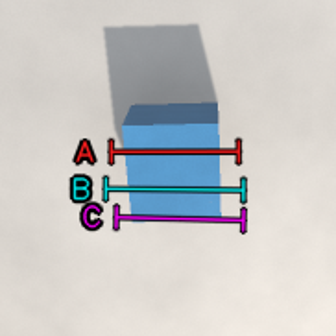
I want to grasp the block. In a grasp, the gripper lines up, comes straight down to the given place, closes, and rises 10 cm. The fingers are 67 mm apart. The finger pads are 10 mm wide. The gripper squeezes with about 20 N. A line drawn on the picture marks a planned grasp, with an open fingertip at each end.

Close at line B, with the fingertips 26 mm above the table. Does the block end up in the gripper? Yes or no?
Yes
